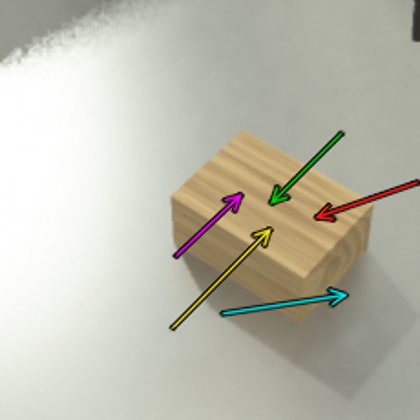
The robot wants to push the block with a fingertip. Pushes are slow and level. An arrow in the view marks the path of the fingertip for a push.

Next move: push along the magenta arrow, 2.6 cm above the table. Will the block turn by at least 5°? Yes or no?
Yes
